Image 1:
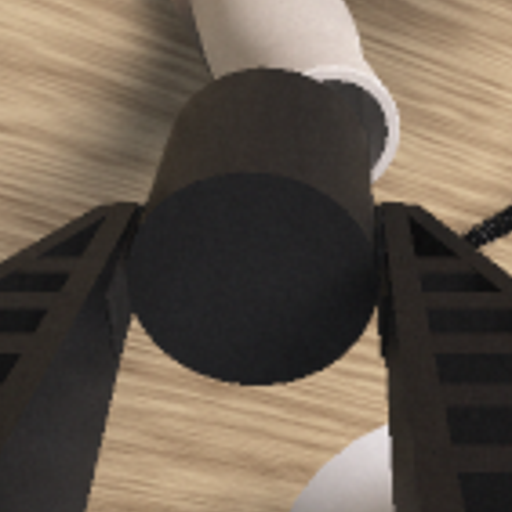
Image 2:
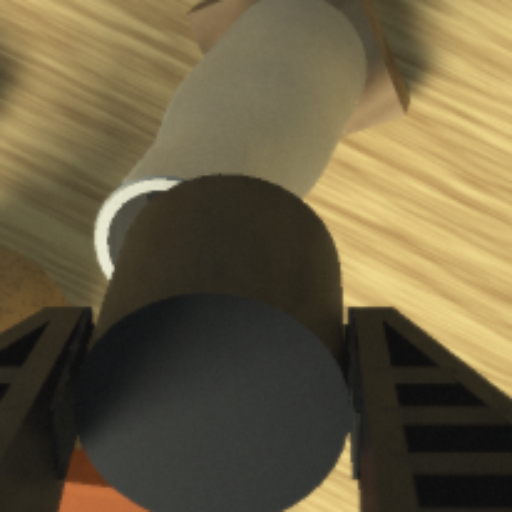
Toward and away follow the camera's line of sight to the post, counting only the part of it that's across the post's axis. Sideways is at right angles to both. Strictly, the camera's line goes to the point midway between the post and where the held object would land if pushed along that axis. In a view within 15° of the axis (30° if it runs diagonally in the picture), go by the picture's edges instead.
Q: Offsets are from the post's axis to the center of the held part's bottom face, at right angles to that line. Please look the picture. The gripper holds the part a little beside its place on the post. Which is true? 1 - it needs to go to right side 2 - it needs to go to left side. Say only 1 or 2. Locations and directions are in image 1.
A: 1

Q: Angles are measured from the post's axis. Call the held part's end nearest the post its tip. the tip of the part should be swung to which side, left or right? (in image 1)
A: left

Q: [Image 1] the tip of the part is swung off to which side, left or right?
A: right

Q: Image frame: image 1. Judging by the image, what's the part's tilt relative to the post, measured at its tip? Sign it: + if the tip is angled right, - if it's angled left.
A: 11.1°
